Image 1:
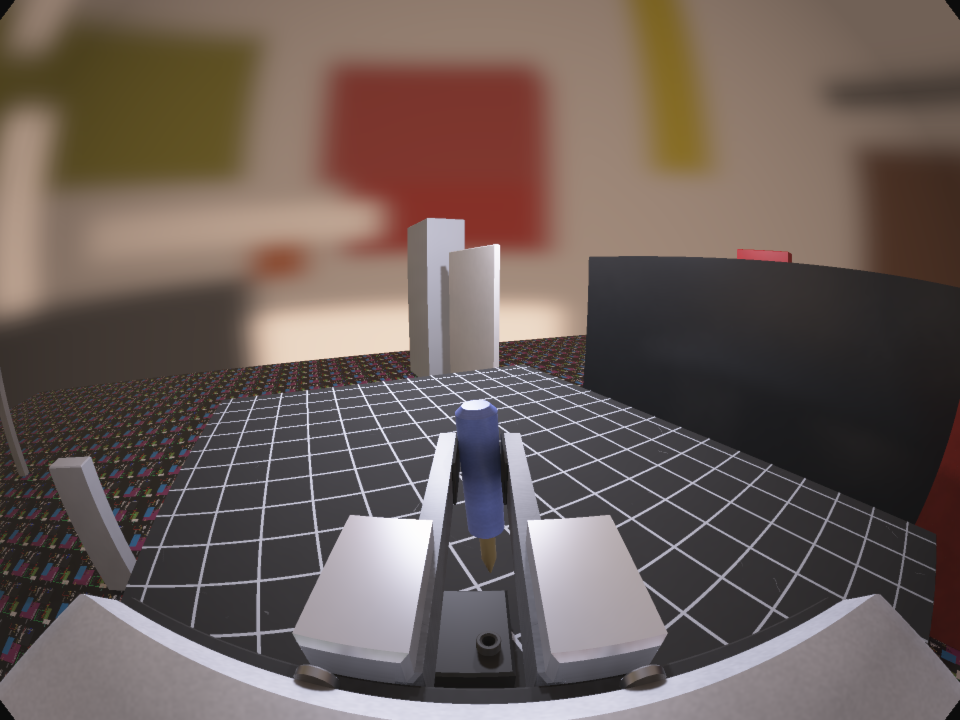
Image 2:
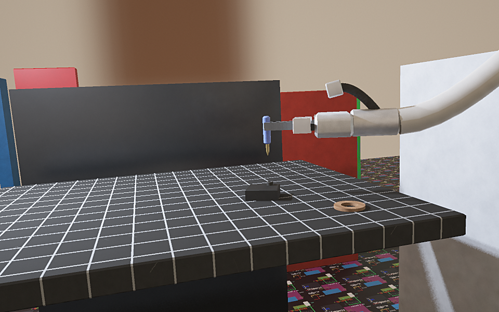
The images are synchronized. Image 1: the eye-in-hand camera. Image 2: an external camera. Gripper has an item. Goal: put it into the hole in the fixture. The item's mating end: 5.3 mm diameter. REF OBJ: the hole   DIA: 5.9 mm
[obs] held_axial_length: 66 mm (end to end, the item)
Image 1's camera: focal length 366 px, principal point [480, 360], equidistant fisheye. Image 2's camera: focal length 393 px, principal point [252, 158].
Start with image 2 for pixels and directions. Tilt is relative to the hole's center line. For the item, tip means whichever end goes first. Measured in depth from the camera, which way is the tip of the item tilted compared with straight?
Away from the camera

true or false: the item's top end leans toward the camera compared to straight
true

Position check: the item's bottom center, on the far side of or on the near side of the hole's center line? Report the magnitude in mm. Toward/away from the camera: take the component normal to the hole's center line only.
0.2 mm to the far side
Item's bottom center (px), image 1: [490, 572]
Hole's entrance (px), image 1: [488, 639]
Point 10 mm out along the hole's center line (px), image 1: [489, 627]
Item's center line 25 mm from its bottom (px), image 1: [485, 520]
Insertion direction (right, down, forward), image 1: [0.00, 0.97, 0.23]
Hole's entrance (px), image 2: [269, 181]
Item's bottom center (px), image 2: [267, 155]
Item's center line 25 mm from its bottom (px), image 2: [267, 140]
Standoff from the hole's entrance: 44.3 mm
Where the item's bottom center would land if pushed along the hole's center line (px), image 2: [269, 181]
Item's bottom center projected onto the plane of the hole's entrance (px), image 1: [488, 637]
